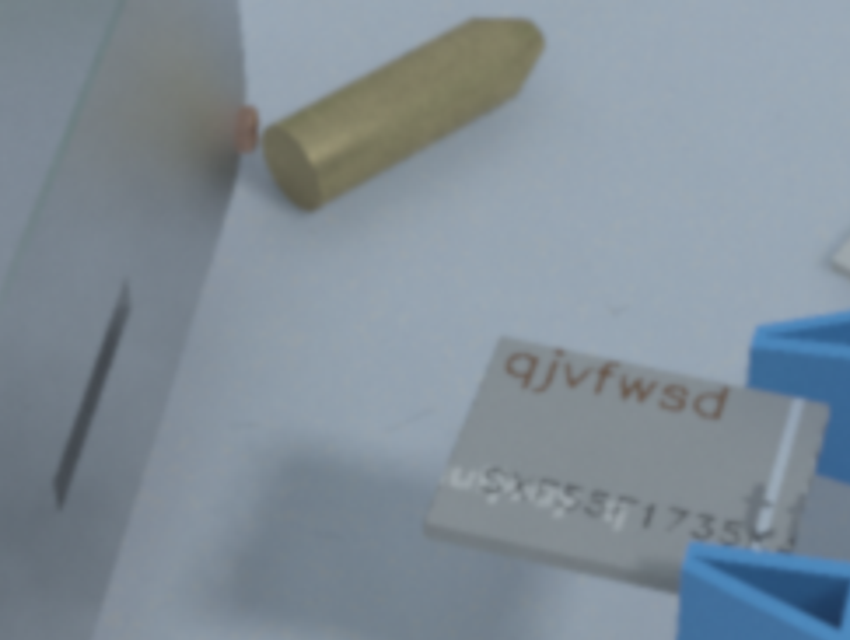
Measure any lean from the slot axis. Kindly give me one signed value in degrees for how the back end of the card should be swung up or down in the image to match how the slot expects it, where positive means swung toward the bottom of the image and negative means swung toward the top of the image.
-7°

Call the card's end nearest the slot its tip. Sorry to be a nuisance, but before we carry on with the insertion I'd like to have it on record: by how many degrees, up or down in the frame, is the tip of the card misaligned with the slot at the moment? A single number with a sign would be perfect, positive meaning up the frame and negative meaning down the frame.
+7°

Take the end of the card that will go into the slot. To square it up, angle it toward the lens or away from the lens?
Toward the lens

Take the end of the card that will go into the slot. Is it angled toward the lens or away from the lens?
Away from the lens

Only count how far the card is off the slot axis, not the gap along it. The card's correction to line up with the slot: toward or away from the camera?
Toward

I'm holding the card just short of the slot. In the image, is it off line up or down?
down

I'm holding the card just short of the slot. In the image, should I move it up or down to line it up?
up

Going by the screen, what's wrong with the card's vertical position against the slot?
It's low
